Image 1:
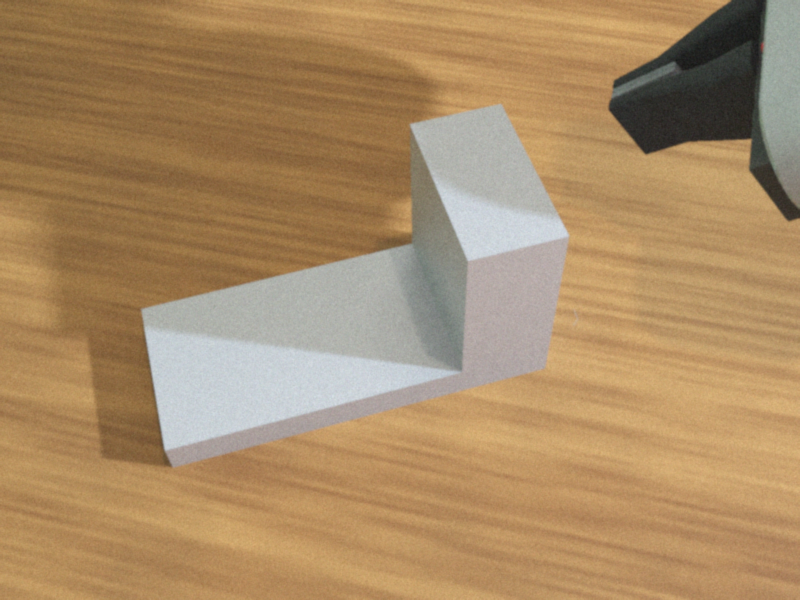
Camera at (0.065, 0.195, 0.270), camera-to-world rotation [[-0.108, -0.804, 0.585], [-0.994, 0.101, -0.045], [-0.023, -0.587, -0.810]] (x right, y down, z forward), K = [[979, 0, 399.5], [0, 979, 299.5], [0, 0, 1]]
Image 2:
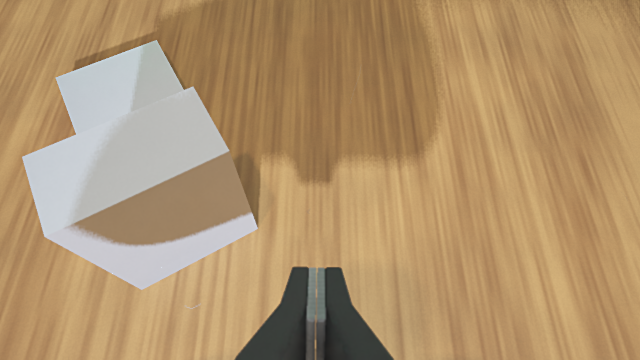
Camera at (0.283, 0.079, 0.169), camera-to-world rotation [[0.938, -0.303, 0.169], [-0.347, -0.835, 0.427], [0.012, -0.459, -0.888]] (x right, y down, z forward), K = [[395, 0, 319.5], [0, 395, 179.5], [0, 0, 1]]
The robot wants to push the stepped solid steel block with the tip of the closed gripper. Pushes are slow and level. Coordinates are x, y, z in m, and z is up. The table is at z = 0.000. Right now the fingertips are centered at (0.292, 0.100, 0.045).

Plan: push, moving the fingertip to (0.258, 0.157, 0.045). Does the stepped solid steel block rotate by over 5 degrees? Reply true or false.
false
